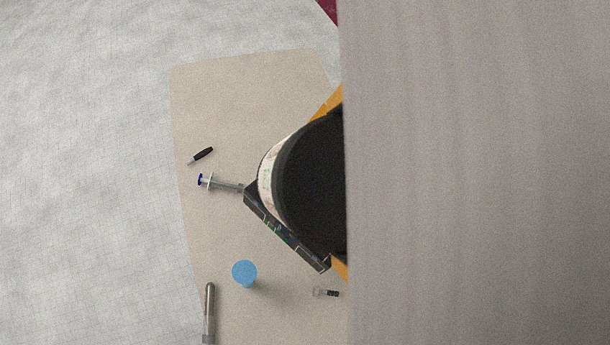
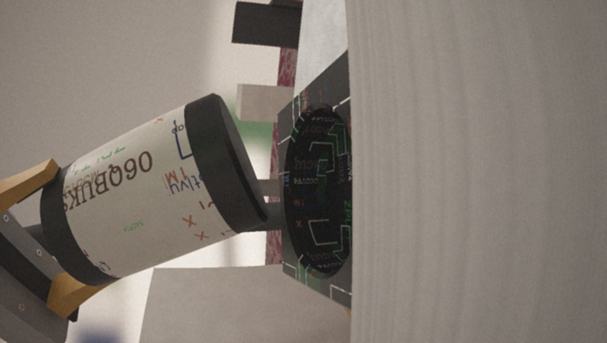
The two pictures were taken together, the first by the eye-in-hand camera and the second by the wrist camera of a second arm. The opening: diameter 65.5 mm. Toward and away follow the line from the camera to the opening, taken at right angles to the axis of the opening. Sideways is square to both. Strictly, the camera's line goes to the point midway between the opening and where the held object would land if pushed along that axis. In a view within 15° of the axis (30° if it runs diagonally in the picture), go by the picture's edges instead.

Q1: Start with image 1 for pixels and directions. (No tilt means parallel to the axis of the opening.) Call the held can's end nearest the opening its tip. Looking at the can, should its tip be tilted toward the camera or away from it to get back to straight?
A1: toward
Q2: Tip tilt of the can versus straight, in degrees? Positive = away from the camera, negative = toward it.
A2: +24°
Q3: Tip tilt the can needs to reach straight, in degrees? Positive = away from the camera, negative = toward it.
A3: -24°
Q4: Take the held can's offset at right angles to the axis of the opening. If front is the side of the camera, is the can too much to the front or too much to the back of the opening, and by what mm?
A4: Too much to the front, 14.2 mm.
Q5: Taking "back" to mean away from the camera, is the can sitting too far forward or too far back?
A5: too far forward
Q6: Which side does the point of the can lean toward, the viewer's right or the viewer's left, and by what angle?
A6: The viewer's left, 15°
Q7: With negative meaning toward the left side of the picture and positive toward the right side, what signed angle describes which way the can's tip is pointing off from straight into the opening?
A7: -15°
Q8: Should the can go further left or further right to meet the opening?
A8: right
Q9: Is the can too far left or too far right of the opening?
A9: left
